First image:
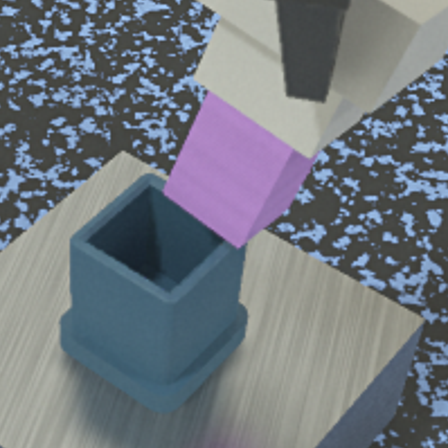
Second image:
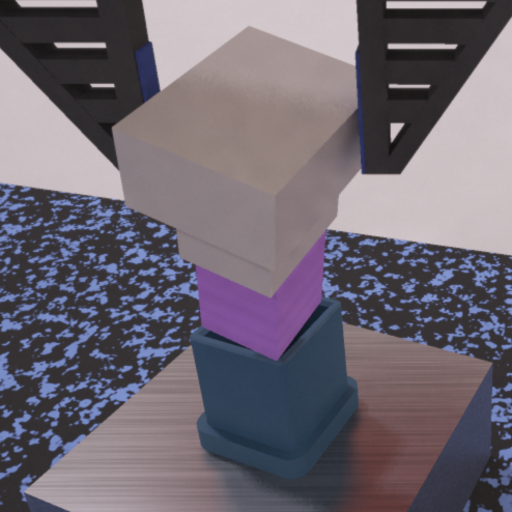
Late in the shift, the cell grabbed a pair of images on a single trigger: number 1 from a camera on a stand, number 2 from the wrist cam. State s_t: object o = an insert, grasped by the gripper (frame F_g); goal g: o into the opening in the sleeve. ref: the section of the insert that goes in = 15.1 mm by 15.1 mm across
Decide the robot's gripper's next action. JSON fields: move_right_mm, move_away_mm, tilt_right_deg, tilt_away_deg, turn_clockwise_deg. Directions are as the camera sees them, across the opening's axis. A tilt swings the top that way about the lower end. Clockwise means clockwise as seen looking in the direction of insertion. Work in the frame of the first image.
{"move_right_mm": -9.8, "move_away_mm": -0.5, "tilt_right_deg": -16, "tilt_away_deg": -7, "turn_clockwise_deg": 1}

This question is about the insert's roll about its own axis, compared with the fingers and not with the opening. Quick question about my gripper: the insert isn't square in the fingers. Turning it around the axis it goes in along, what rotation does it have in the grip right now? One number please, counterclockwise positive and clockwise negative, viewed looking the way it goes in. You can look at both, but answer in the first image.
-23°

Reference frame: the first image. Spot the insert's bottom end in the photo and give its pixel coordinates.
(224, 203)

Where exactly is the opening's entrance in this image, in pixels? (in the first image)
(159, 233)

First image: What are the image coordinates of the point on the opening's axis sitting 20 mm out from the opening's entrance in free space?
(166, 142)

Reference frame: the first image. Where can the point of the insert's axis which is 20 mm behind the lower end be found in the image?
(274, 104)

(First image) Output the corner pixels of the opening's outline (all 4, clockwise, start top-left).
(85, 237), (150, 181), (234, 228), (169, 289)

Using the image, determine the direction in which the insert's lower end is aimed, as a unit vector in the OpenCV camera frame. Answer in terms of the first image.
[-0.26, 0.71, 0.66]

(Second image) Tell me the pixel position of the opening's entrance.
(267, 318)

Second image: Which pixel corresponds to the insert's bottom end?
(263, 315)

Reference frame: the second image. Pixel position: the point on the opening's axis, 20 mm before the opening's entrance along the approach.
(255, 229)

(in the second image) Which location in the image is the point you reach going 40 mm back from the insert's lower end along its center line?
(260, 145)

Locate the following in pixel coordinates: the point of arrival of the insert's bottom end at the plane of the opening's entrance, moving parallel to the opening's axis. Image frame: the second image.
(268, 349)

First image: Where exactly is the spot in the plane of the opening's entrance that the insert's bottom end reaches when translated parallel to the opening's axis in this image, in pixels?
(220, 236)
